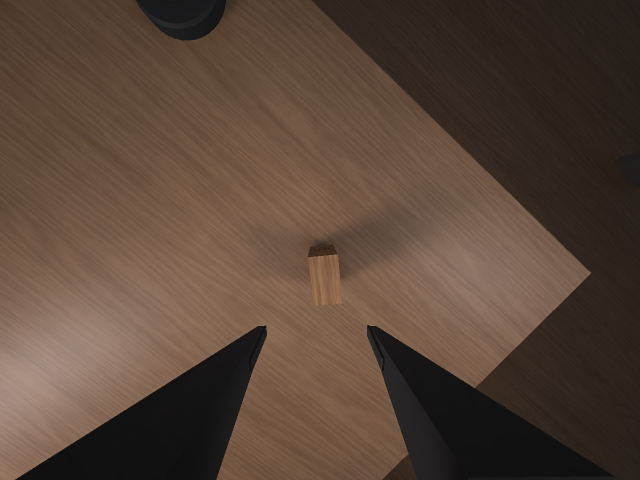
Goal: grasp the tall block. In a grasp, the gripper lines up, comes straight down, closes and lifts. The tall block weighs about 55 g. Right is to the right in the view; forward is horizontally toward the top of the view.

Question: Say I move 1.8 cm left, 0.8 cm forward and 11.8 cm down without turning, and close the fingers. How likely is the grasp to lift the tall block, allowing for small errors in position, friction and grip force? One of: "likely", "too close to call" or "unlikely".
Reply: unlikely

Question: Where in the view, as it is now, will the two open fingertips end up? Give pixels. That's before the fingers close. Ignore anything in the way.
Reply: (272, 270) and (328, 270)

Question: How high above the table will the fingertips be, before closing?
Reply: 3.5 cm

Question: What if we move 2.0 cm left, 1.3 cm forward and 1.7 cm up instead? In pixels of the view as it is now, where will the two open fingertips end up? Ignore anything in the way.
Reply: (221, 323) and (335, 323)

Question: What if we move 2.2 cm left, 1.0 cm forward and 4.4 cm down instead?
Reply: (249, 291) and (327, 291)

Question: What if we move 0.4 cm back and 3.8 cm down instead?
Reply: (277, 311) and (356, 311)

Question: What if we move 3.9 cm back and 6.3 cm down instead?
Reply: (282, 337) and (351, 337)
